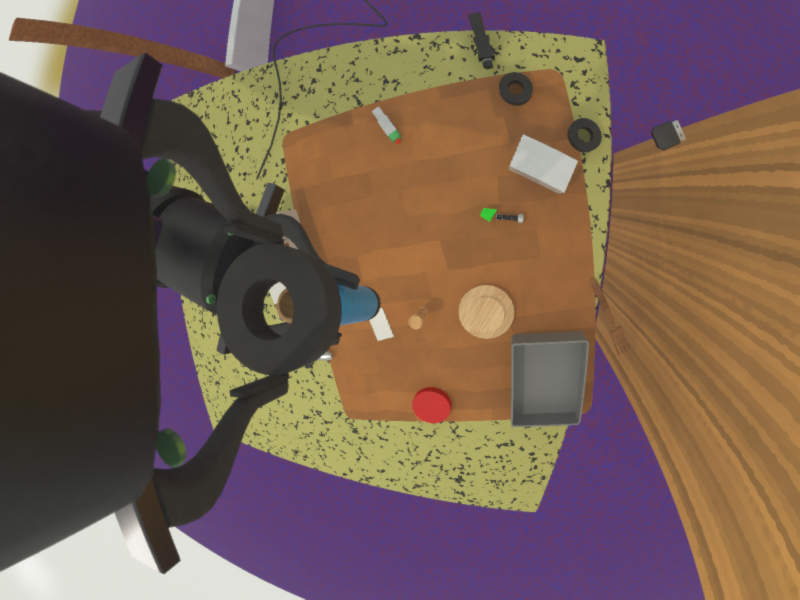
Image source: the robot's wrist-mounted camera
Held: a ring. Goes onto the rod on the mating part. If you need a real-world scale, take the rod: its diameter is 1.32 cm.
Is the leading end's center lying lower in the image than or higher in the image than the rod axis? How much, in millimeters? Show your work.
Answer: Leading end at (286, 308), rod at (290, 305)
Gap along the axis ≈ 6.3 mm
Pushed straight on, it lands at (295, 308)
Its miss has a component of 3.5 px down in the image
Scale that way ≈ 2.92 px/mm
Offset = 3.5 / 2.92 = 1.2 mm
=> Lower, 1.2 mm
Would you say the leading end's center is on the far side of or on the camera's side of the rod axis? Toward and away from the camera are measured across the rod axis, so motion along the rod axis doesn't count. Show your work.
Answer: Leading end at (286, 308), rod at (290, 305)
Gap along the axis ≈ 6.3 mm
Pushed straight on, it lands at (295, 308)
Its miss has a component of 4.8 px towards the camera
Scale that way ≈ 2.54 px/mm
Offset = 4.8 / 2.54 = 1.9 mm
=> Camera's side
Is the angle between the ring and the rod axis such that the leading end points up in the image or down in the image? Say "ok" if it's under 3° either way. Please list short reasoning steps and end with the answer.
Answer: Leading end at (286, 308)
10 mm back along its center line: (270, 309)
If it were straight, that would be at (270, 309)
The difference has a component of 0.1 px down in the image
At about 3.35 px/mm, that's 0.1 / 3.35 = 0.0 mm
Its rear end leans asin(0.0 / 10) = 0° that way
=> ok
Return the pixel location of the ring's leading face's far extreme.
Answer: (239, 309)
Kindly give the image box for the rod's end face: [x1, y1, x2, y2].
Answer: [279, 291, 302, 318]
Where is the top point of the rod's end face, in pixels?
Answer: (290, 291)
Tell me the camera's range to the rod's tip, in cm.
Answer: 11.9 cm
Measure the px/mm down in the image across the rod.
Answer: 2.9
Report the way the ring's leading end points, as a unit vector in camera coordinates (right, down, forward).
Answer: [0.17, 0.00, 0.99]
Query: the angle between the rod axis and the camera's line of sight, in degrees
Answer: 28°
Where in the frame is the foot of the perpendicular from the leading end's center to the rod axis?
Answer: (281, 305)
